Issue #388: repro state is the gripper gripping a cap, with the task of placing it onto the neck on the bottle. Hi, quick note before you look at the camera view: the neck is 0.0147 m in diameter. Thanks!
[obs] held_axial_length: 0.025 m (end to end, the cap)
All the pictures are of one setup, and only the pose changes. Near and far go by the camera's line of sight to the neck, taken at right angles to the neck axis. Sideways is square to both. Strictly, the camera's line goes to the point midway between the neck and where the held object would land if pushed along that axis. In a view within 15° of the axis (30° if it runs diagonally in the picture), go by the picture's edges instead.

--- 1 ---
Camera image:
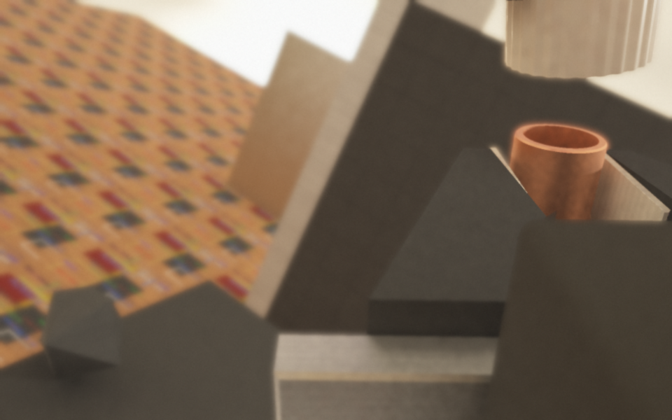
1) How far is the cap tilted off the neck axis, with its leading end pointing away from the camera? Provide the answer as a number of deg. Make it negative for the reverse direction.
+6

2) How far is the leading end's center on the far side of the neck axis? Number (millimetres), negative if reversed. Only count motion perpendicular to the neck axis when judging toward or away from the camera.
+2

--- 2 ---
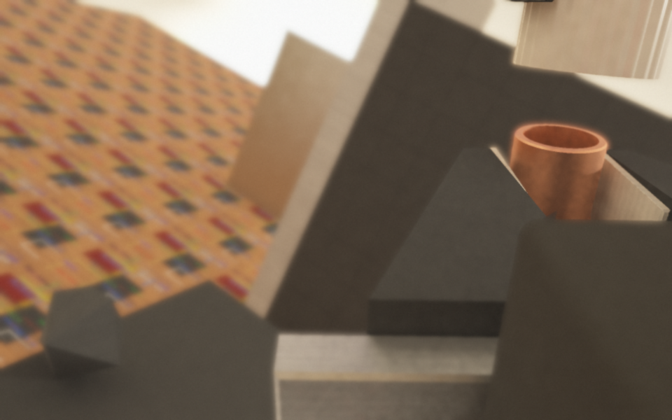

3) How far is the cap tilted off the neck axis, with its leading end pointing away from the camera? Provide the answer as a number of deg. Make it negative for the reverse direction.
-8

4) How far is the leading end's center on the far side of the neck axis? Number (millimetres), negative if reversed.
+1

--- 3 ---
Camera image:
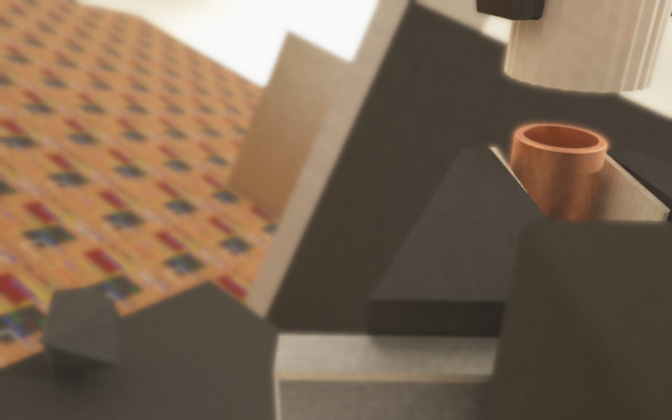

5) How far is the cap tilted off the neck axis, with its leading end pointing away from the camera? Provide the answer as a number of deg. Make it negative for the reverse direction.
0

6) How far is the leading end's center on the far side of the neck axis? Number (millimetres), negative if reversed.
0

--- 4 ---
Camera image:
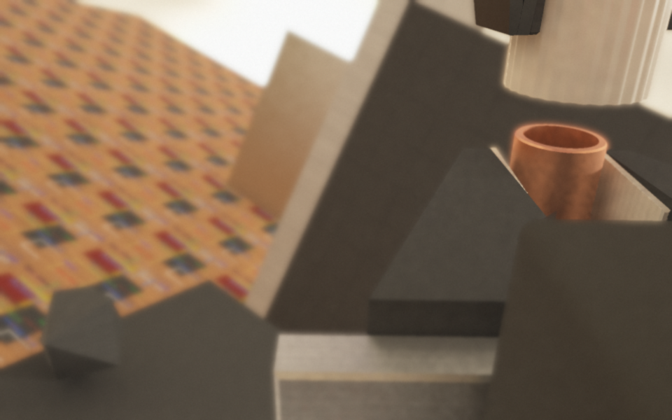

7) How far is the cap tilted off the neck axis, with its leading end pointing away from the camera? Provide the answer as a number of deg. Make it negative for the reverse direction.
-1

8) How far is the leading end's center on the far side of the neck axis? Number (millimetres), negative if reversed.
0

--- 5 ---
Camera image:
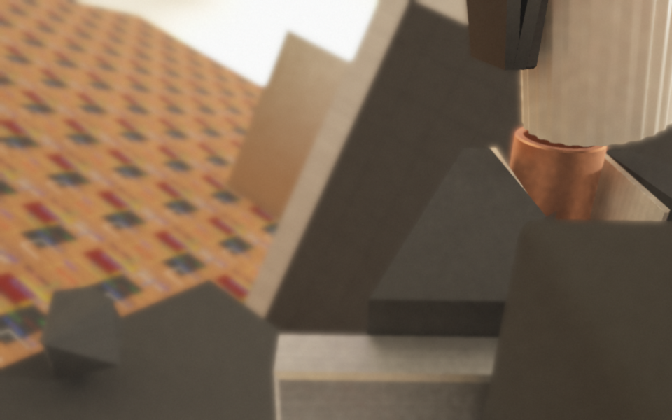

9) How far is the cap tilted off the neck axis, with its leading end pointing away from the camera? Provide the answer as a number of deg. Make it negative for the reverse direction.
+9

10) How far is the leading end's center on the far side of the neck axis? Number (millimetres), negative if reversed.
-1

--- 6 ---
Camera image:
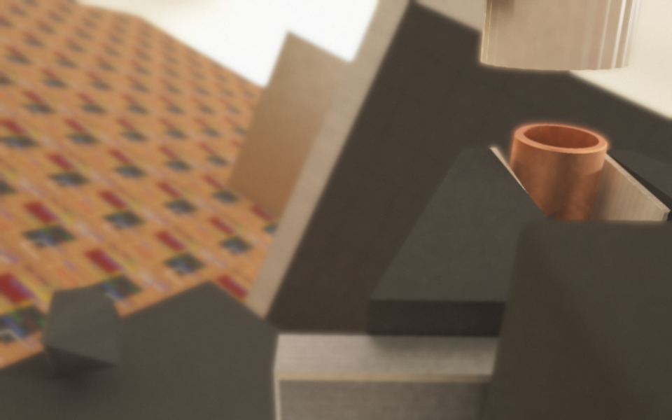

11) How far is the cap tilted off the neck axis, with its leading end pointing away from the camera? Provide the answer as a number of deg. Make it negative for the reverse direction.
-4

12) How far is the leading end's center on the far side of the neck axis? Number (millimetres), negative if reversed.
-2

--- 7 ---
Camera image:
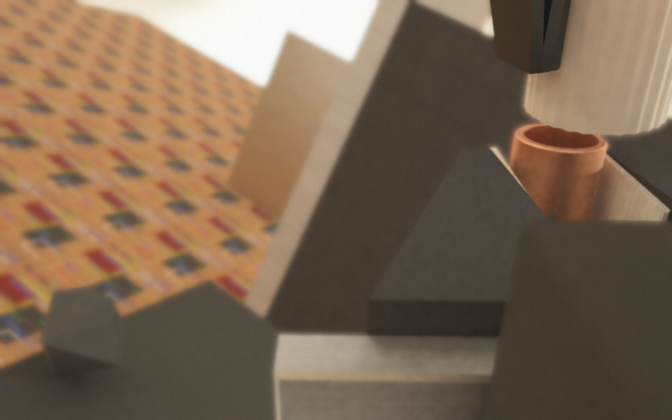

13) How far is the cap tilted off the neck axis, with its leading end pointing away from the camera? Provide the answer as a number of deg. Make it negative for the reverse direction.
+6

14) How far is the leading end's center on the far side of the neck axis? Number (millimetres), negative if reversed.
+4

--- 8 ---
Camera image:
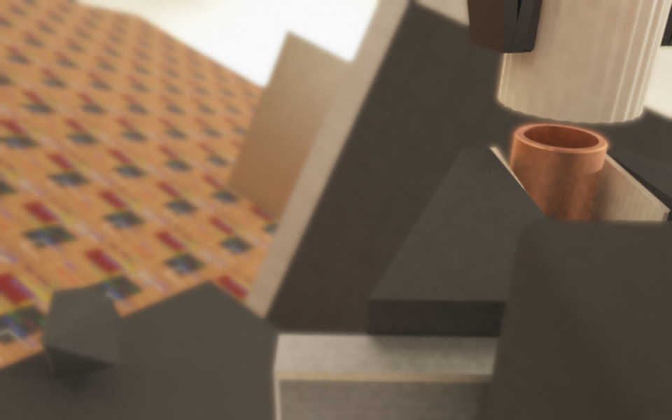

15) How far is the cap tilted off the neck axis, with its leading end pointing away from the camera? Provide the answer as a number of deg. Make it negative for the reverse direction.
0

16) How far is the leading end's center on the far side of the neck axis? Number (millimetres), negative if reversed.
0
